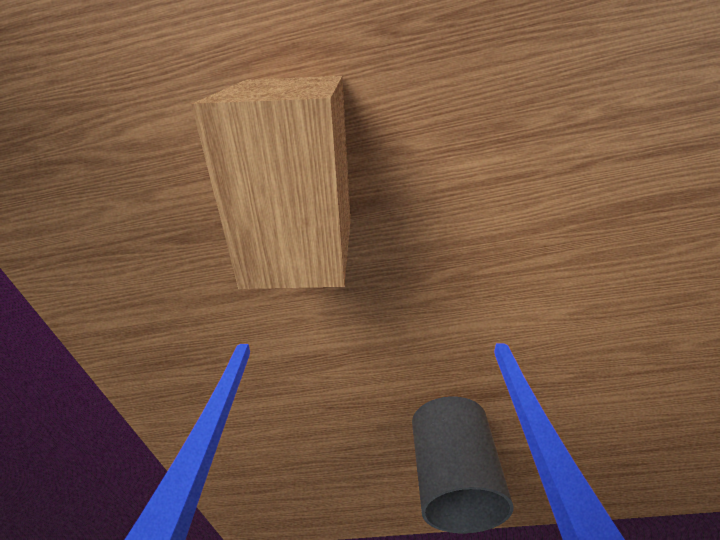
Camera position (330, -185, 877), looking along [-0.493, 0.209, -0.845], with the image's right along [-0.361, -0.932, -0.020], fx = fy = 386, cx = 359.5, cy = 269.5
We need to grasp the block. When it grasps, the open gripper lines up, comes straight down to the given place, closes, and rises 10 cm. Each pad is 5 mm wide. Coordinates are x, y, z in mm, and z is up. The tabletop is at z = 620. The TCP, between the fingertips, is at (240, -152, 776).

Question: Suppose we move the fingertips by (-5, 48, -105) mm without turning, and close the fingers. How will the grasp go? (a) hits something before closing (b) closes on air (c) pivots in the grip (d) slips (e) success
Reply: e

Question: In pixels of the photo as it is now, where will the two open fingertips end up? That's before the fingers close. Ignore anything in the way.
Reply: (229, 254) and (370, 252)
